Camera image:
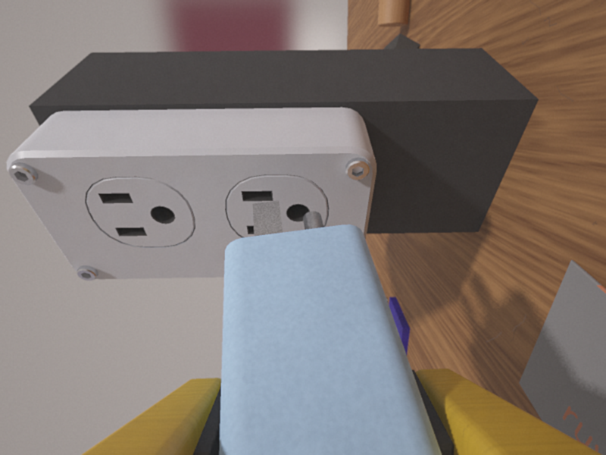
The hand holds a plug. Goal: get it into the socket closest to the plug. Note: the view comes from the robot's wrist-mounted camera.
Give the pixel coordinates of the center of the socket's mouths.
[277, 213]
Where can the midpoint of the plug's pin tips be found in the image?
[289, 219]
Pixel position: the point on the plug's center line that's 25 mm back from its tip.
[301, 301]
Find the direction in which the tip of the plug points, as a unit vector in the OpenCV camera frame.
[-0.13, -0.69, 0.71]
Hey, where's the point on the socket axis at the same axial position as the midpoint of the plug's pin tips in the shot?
[276, 236]
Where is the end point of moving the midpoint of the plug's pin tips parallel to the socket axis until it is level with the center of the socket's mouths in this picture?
[289, 196]
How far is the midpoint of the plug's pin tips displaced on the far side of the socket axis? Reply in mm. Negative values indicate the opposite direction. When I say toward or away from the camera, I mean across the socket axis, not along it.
-6.2
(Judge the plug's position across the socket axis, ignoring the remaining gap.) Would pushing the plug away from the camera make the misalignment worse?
No
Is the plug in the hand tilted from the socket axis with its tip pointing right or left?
left
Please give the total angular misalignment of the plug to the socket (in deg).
7°
